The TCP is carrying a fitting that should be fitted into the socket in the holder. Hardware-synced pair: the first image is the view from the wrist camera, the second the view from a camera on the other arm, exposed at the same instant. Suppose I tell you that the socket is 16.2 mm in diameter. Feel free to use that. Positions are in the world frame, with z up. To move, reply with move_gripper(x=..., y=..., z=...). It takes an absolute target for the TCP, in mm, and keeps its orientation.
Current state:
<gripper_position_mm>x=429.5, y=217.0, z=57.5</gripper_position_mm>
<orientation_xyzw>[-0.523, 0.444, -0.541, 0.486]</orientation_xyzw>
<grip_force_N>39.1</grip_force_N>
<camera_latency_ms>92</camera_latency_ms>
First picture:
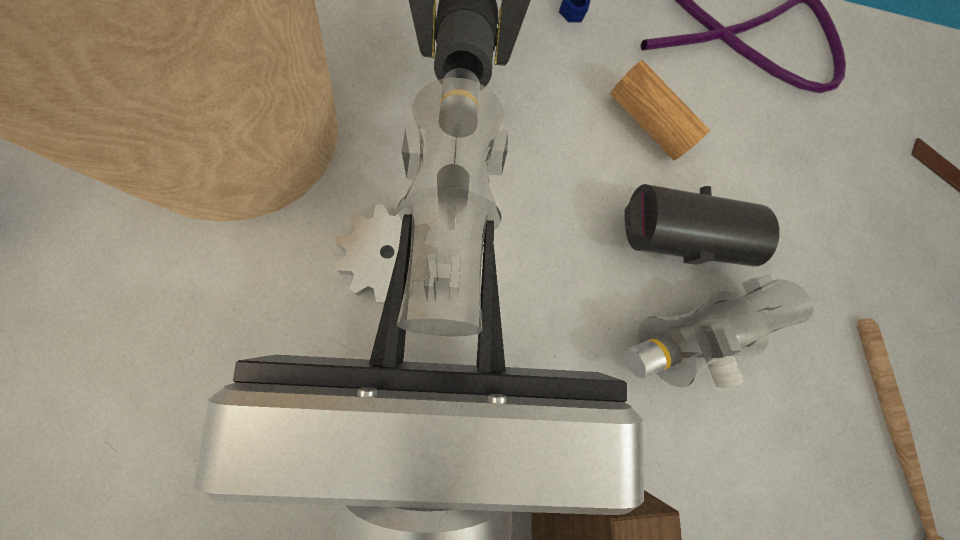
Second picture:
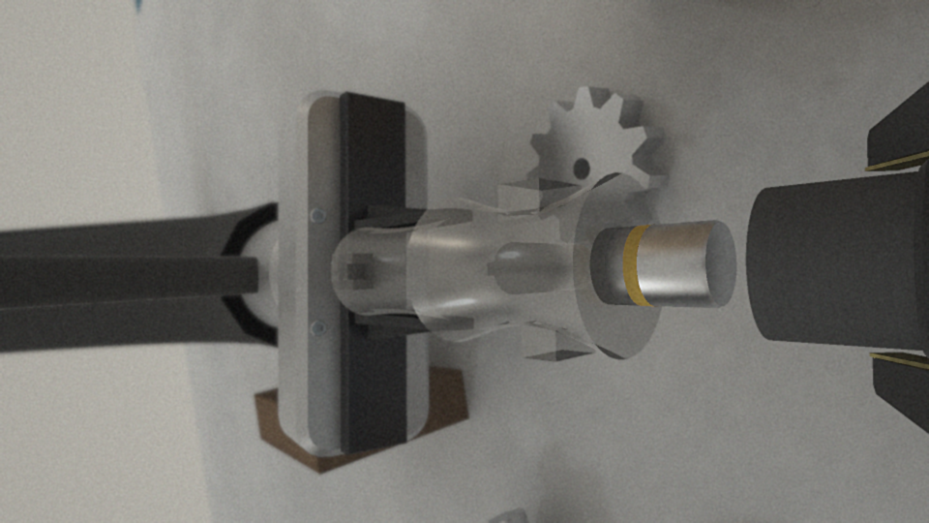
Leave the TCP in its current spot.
move_gripper(x=429.5, y=217.0, z=57.5)
